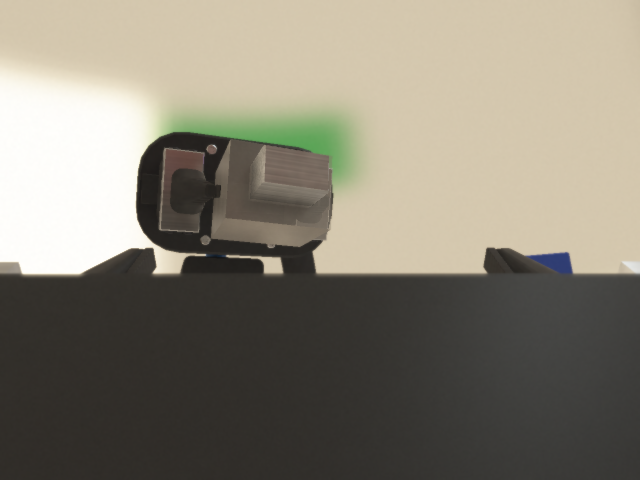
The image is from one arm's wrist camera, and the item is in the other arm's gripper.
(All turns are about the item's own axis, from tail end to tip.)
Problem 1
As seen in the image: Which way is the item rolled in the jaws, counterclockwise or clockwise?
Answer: clockwise
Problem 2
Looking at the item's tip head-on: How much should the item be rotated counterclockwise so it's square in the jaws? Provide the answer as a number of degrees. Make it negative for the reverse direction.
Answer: 2
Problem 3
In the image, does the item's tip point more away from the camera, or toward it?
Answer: toward
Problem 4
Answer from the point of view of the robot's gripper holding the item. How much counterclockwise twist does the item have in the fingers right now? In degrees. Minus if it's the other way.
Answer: 2
